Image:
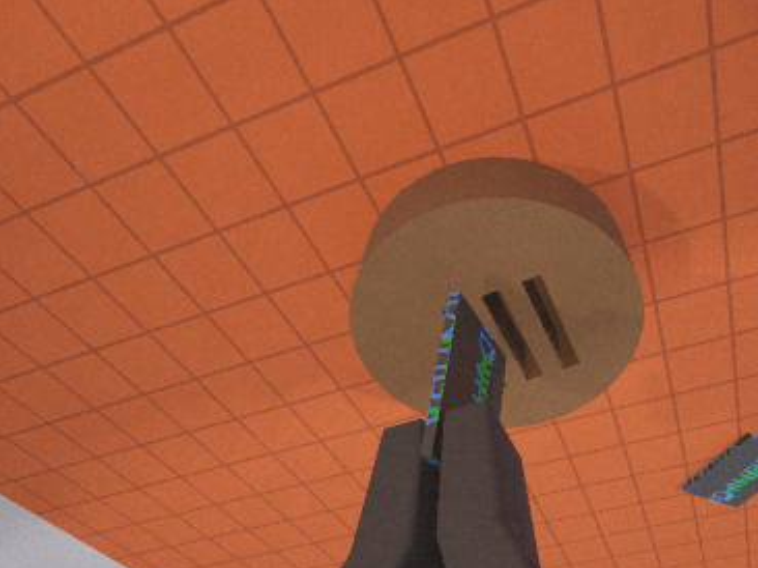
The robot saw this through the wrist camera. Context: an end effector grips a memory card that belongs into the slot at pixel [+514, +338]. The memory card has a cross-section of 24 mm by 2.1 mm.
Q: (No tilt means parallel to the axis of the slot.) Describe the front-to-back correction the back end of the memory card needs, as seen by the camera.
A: Leaning toward the camera

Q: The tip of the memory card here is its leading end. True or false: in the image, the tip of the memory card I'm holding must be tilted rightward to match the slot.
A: False

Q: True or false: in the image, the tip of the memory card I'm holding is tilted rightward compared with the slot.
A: True

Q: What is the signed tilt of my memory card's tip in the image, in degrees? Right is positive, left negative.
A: 7°

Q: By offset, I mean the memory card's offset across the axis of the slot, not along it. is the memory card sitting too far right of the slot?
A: no

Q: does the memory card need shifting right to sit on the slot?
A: yes

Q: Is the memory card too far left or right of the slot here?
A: left

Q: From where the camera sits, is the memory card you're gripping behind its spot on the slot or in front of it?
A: In front

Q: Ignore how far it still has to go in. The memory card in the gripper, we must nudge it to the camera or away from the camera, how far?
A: Away from the camera, 6.7 mm.

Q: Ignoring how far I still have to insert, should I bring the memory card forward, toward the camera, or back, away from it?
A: I should bring it back.
